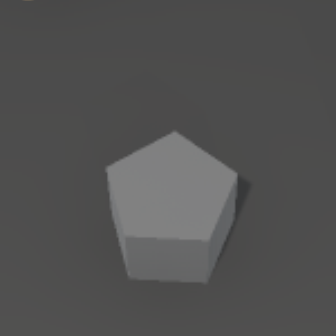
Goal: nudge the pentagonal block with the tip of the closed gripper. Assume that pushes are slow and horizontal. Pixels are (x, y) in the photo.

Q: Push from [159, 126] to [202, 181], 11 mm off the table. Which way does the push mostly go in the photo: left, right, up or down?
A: down

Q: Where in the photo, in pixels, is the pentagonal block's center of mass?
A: [171, 212]

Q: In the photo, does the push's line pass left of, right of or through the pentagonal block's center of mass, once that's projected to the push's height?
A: Right of it

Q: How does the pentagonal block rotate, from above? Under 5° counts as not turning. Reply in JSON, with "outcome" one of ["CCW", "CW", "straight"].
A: {"outcome": "CW"}
